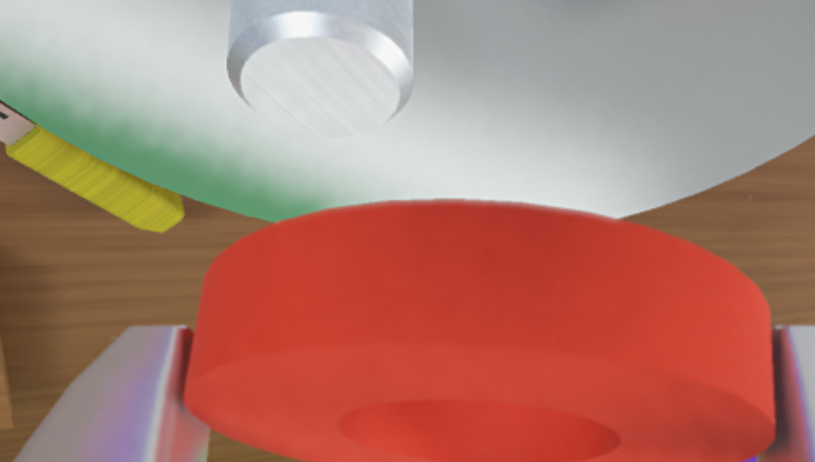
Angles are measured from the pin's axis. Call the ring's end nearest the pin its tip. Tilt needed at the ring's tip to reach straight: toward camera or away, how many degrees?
Away, 1.7°

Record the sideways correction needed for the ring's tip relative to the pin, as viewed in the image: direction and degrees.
Left, 5.2°

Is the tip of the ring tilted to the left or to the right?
The tip is tilted to the right.

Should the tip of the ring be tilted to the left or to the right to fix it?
The tip should be tilted to the left.

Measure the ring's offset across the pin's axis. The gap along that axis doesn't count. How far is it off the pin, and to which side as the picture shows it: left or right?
21.2 mm to the right

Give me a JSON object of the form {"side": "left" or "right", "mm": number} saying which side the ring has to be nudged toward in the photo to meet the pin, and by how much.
{"side": "left", "mm": 21.2}

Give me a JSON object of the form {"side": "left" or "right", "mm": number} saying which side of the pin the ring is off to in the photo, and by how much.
{"side": "right", "mm": 21.2}
